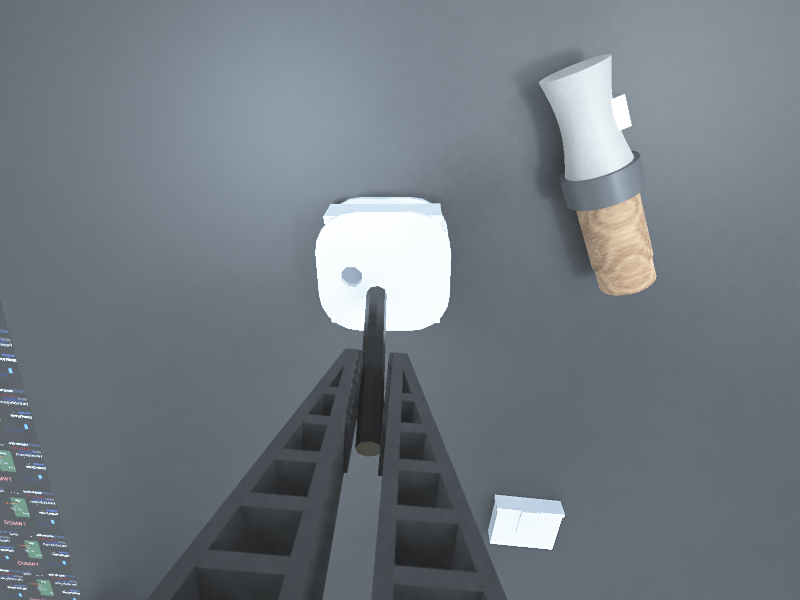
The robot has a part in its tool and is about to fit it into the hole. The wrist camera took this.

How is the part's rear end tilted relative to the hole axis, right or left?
Right
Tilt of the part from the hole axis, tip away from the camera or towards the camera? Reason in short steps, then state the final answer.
If it were straight, the part would be seen about 25° from end-on
It's seen about 41° from end-on
Its rear end leans 41 - 25 = 16° away from the camera, so its tip points towards the camera
Answer: Towards
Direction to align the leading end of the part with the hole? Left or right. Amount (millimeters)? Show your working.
Tip at [376, 293], hole at [351, 276]
Gap along the axis ≈ 7.6 mm
Pushed straight in, it lands at [378, 285]
Its miss has a component of 28.1 px right
Scale that way ≈ 2.66 px/mm
Offset = 28.1 / 2.66 = 10.6 mm
Answer: 10.6 mm left
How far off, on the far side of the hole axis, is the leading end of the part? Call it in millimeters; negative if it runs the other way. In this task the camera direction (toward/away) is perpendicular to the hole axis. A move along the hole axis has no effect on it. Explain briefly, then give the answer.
Tip at [376, 293], hole at [351, 276]
Gap along the axis ≈ 7.6 mm
Pushed straight in, it lands at [378, 285]
Its miss has a component of 1.8 px away from the camera
Scale that way ≈ 2.42 px/mm
Offset = 1.8 / 2.42 = 0.7 mm
Answer: 0.7
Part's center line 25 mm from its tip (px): [374, 343]
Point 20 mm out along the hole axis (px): [344, 299]
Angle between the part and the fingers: 16°
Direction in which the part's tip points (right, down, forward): [0.00, -0.66, 0.75]
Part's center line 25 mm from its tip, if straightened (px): [370, 325]
